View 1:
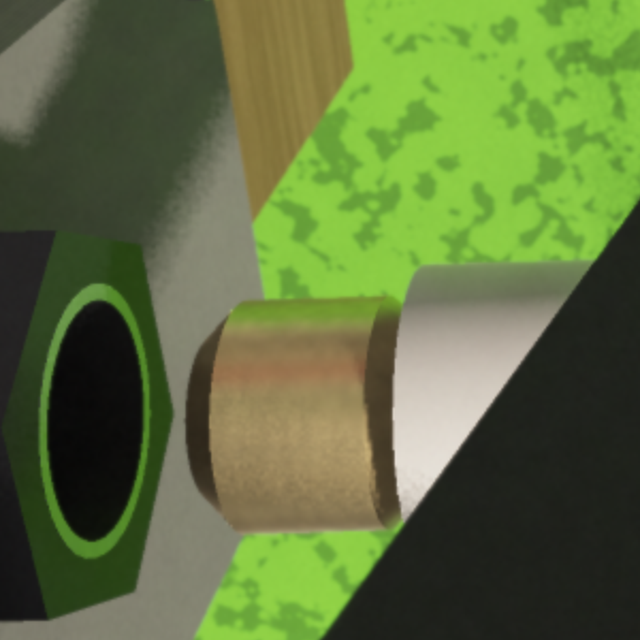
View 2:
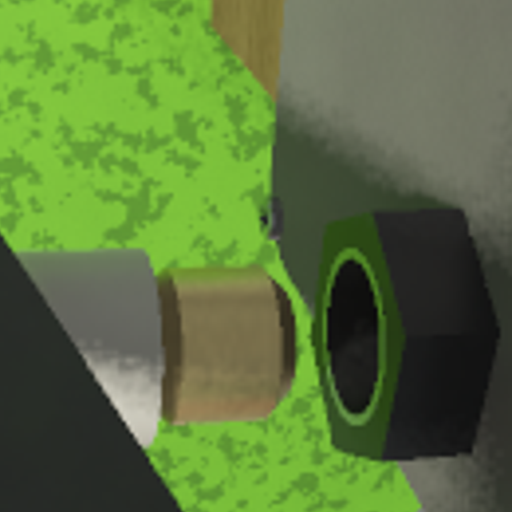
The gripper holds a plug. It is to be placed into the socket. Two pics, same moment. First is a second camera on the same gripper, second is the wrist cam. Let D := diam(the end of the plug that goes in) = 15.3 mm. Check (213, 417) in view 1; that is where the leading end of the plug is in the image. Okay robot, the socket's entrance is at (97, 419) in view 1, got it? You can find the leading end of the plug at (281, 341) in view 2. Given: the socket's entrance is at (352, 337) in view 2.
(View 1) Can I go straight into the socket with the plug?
Yes. It's lined up and straight, so guide it straight in.
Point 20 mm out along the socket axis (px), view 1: (403, 411)
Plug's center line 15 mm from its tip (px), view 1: (442, 410)
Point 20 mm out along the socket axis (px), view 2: (159, 346)
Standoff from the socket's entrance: 7.6 mm
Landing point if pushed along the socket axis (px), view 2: (353, 337)
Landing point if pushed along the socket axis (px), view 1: (97, 420)
